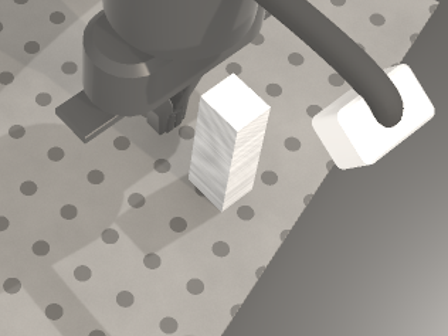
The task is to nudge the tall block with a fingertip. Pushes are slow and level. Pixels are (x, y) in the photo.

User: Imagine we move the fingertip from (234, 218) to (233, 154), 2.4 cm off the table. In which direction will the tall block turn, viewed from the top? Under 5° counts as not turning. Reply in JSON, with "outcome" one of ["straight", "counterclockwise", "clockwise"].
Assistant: {"outcome": "counterclockwise"}
